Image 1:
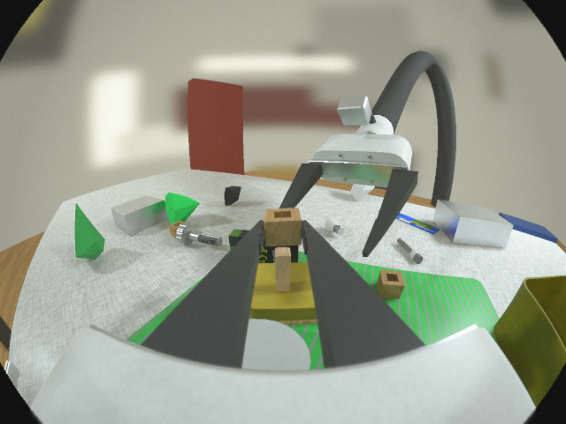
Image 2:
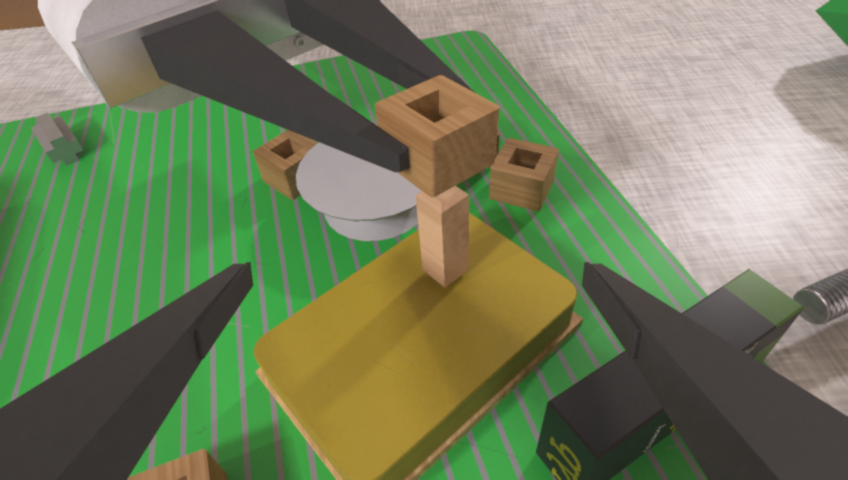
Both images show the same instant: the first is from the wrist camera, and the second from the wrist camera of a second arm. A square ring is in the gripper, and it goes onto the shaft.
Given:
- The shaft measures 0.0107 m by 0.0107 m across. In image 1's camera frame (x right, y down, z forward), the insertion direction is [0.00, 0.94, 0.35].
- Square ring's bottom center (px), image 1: [283, 237]
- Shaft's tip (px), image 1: [282, 249]
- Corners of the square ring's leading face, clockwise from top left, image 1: [268, 231], [299, 229], [301, 245], [265, 246]
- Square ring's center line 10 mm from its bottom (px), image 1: [282, 224]
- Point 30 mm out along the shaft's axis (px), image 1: [282, 209]
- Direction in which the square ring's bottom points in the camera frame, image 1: [0.05, 0.93, 0.35]
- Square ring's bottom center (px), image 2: [436, 161]
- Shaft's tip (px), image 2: [441, 190]
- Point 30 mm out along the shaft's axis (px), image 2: [437, 95]
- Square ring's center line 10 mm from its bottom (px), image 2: [436, 129]
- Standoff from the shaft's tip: 10 mm
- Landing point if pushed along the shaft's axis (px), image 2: [438, 189]
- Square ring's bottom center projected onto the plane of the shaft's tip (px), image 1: [283, 250]
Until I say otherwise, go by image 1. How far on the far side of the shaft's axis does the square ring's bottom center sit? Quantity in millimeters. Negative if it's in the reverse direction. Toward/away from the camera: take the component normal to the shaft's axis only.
-1
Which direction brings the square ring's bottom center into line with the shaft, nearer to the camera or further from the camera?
Further
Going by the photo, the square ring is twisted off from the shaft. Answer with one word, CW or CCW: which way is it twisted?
CW
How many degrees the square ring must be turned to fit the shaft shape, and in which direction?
1.8° counterclockwise
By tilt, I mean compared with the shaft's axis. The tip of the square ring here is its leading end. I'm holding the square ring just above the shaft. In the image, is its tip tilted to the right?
Yes
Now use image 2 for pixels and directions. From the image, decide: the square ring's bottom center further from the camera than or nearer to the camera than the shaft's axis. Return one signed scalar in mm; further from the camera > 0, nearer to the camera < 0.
0
